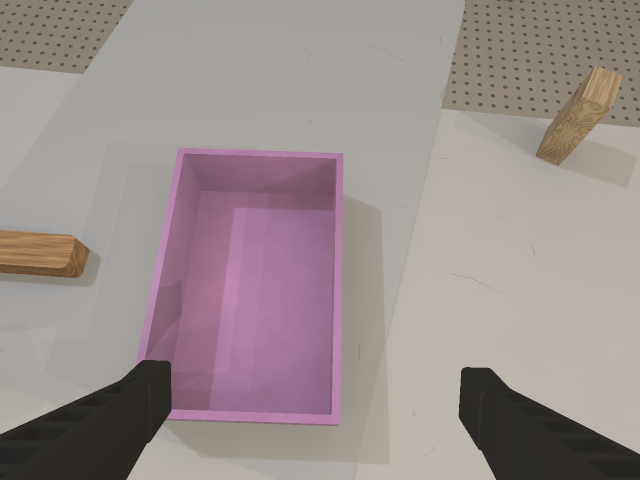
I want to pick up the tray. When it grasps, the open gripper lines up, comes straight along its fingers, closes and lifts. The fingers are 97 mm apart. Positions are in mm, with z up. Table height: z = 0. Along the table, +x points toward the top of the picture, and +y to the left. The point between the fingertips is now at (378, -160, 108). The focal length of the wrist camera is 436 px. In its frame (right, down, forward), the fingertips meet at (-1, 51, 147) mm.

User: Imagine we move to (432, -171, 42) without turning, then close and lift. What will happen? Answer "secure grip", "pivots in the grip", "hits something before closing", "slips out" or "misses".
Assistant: secure grip
